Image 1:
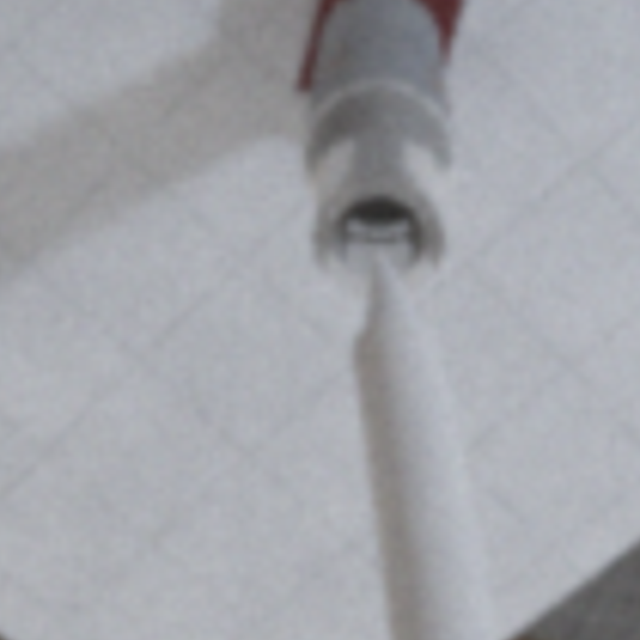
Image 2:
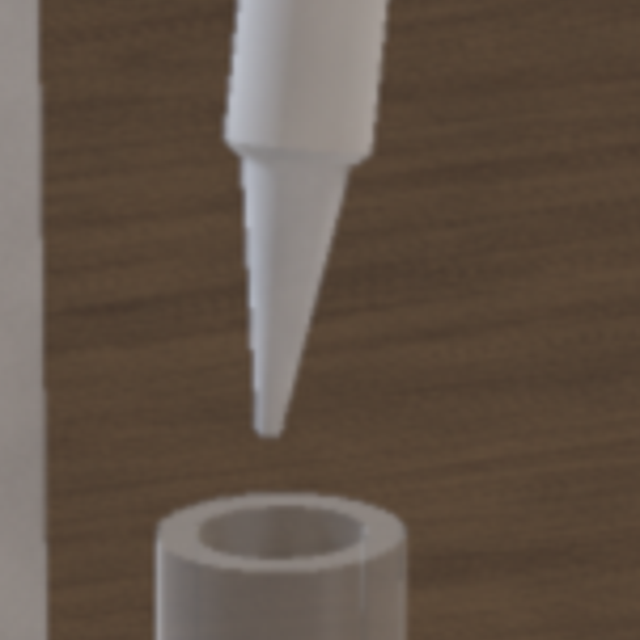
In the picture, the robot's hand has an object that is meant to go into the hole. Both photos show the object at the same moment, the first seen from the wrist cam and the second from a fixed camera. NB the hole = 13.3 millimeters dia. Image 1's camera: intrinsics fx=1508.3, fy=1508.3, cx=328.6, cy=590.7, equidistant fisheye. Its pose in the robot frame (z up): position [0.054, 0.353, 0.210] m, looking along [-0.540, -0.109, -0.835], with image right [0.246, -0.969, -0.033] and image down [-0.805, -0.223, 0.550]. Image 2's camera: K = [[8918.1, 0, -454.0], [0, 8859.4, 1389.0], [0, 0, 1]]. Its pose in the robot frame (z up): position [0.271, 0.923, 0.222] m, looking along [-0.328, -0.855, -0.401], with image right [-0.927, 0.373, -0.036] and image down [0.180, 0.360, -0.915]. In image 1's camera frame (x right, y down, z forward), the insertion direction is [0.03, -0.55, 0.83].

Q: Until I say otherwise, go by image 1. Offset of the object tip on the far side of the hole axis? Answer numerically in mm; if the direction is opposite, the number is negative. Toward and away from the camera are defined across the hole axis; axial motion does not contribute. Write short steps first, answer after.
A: Image 1: tip at (378, 251), hole at (378, 239)
Image 2: tip at (268, 434), hole at (280, 532)
Let g be the gap along the axis, d the offset away from image 1's camera, and s the offset to the right in image 1
s ≈ 0.1 mm
In image 1 it looks 1.7 mm out along the axis: 0.34 g + 0.94 d = 1.7
In image 2 it looks 7.5 mm out along the axis: 0.95 g + 0.2 d + 0.24 s = 7.5
Solving: g = 8.1 mm, d = -1.1 mm
So: -1.1
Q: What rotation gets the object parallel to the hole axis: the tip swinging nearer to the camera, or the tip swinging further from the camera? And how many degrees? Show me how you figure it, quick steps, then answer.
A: If it were straight, the object would be seen about 20° from end-on
It's seen about 34° from end-on
Its back end leans 34 - 20 = 14° further from the camera, so its tip points nearer to the camera
So: Further, 14°
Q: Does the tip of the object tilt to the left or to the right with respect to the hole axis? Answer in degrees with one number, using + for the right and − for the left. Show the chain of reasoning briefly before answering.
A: Tip at (378, 251)
50 mm back along its center line: (420, 497)
If it were straight, that would be at (377, 413)
The difference has a component of 45.4 px to the right
At about 9.07 px/mm, that's 45.4 / 9.07 = 5.0 mm
Its back end leans asin(5.0 / 50) = 6° that way, so its tip points to the left
So: -6
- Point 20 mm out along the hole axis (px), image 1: (378, 291)
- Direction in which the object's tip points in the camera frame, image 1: [-0.07, -0.72, 0.69]
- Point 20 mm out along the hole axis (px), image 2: (279, 282)
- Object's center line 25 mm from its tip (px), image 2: (302, 107)
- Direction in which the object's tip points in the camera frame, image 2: [-0.09, 0.98, 0.19]
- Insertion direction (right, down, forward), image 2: [0.04, 0.92, 0.40]
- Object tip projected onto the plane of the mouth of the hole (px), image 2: (268, 535)
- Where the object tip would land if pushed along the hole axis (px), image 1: (379, 232)
